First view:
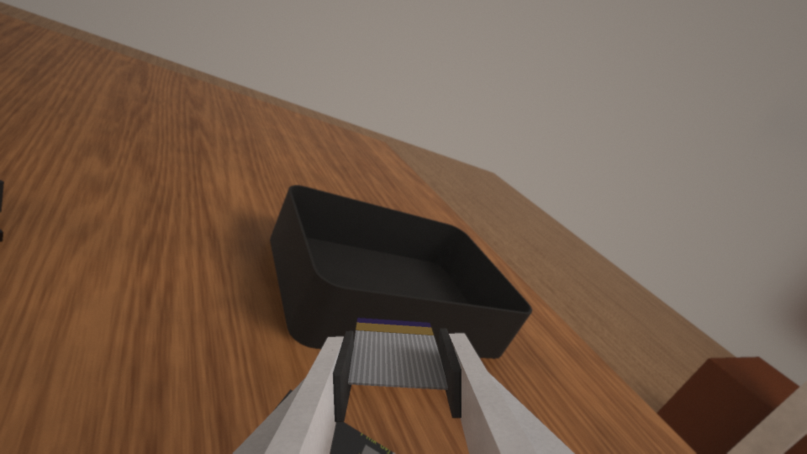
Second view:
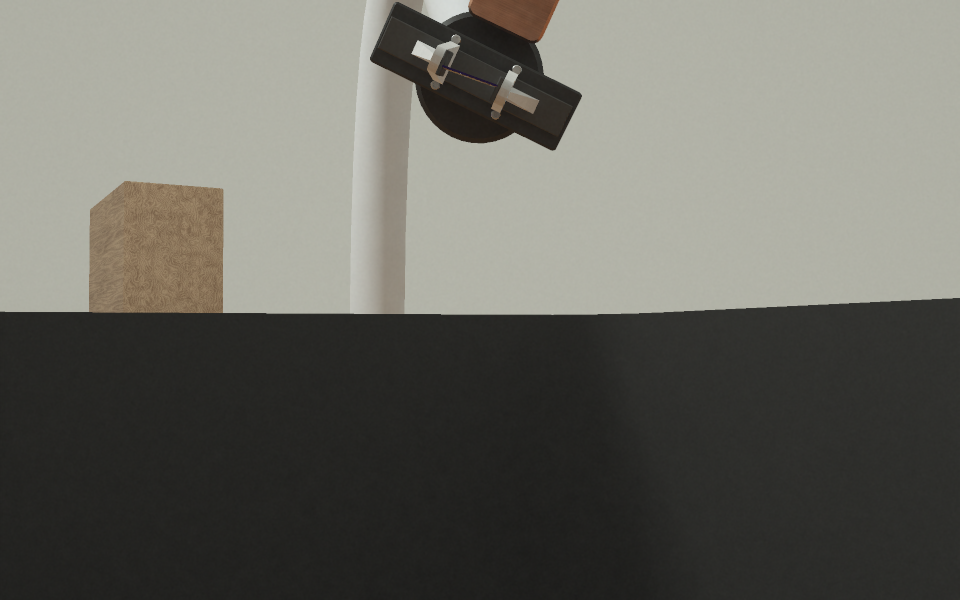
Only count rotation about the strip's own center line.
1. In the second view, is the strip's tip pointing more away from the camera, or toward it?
Toward

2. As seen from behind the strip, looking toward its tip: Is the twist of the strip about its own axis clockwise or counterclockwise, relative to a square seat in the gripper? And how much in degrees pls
Clockwise, 6°

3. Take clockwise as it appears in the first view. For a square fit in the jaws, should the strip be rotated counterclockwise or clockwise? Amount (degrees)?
Counterclockwise, 6°
